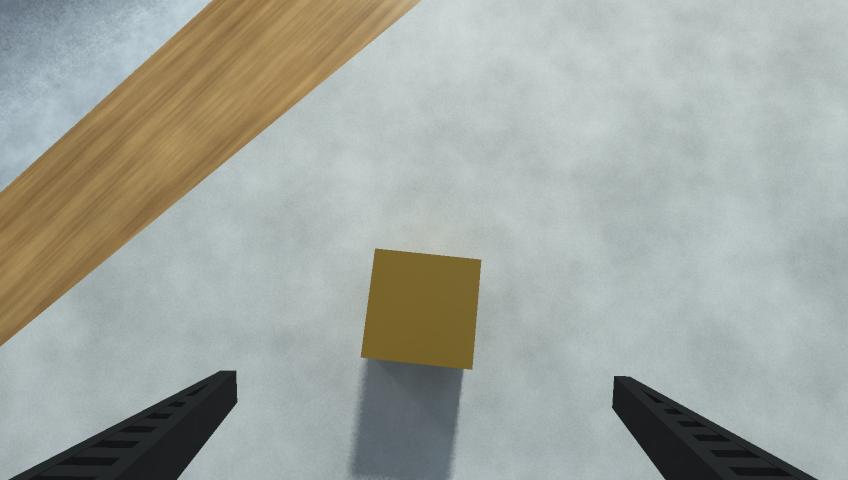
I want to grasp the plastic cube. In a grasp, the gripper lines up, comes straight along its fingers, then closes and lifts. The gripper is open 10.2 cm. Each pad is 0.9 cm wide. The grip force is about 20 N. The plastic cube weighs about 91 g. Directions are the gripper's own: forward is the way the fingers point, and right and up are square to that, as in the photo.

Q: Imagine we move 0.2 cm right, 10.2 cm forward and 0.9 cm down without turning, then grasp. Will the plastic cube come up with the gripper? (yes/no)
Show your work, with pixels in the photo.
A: Open fingertips: (322, 314) and (535, 317)
Their height above the table: 1.9 cm
Way in: clear.
The fingers overlap it by 3.2 cm from their tips.
Width at the pads: 4.6 cm
Once gripped, the pads press on it head-on.
Weight: about 91 g
Center of mass: (422, 311)
The pads can hold that.
Answer: yes

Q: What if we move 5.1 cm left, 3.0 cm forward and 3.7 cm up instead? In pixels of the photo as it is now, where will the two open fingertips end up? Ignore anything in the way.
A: (113, 236) and (427, 240)

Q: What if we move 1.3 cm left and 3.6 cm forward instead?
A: (238, 342) and (535, 347)

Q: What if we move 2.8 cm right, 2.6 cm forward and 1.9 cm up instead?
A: (354, 298) and (674, 302)

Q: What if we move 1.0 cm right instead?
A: (272, 385) and (648, 391)

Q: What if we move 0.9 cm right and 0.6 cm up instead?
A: (270, 367) and (648, 372)

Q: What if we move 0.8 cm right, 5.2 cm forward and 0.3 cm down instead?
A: (311, 337) and (581, 341)
